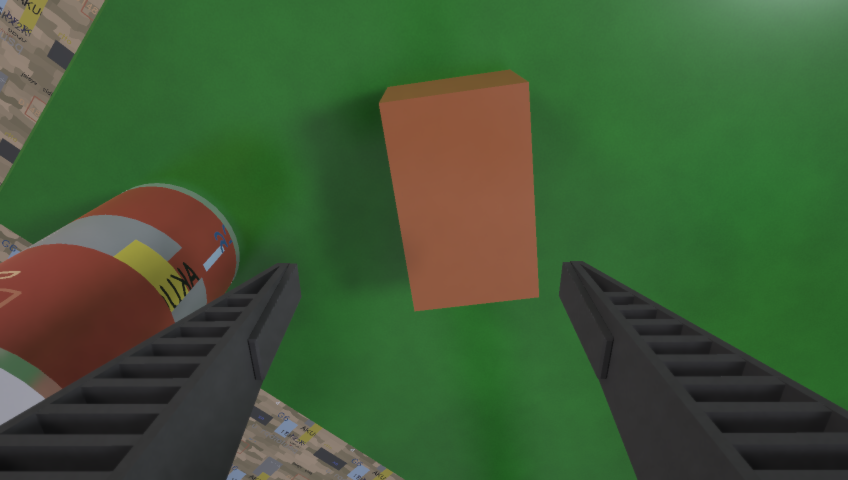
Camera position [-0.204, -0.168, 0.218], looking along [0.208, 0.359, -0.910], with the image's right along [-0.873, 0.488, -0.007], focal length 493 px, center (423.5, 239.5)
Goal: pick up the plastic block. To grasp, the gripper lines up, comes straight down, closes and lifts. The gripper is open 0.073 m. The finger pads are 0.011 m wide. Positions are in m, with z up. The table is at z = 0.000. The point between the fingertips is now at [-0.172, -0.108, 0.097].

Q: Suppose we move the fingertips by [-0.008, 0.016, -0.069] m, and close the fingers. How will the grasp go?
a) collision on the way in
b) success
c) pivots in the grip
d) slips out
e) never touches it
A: b

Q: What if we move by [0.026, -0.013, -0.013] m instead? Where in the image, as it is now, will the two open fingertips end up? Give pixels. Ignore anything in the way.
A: [217, 263] and [454, 262]

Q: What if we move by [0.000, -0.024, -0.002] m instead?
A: [251, 208] and [523, 206]
